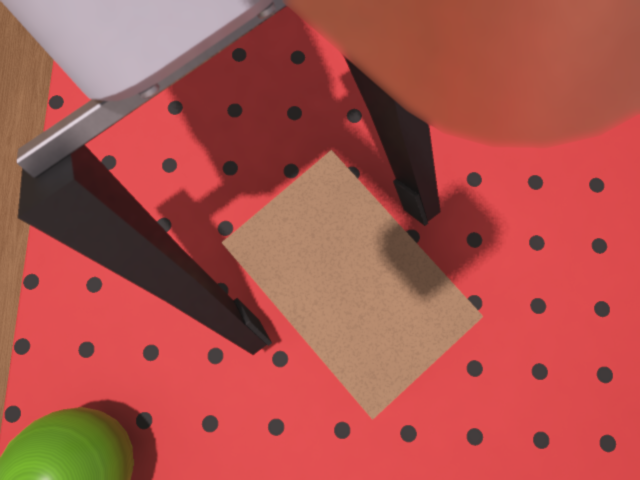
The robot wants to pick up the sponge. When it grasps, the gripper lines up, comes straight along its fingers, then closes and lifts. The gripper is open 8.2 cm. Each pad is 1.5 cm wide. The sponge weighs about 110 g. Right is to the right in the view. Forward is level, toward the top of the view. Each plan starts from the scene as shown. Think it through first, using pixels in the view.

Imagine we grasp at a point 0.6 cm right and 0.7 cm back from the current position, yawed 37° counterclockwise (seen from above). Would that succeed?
Open fingertips: [331, 384] and [380, 202]
Their height above the table: 1.2 cm
Way in: a finger hits the sponge at [337, 177].
Answer: No

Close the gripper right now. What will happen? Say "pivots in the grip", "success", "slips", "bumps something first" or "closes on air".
Open fingertips: [265, 331] and [414, 218]
Their height above the table: 1.1 cm
Way in: clear.
The fingers overlap it by 2.5 cm from their tips.
Width at the pads: 6.1 cm
Once gripped, the pads press on it head-on.
Weight: about 110 g
Center of mass: [348, 280]
The pads can hold that.
Answer: success

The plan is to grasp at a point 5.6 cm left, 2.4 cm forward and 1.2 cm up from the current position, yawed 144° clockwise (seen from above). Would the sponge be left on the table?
Open fingertips: [176, 310] and [238, 125]
Their height above the table: 2.3 cm
Way in: clear.
The fingers overlap it by 0.9 cm from their tips.
They meet a corner or a slope.
That's too steep for friction to hold.
Answer: Yes.
